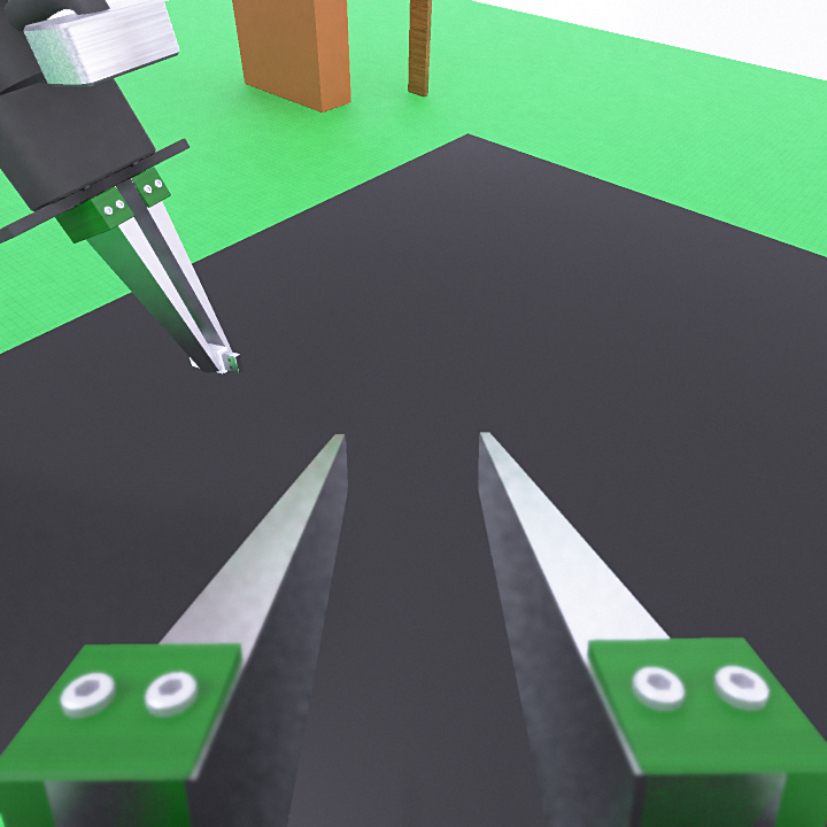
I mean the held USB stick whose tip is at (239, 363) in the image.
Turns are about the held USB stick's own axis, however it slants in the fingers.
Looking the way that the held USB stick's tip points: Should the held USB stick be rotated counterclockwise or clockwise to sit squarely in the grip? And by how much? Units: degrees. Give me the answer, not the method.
9° clockwise
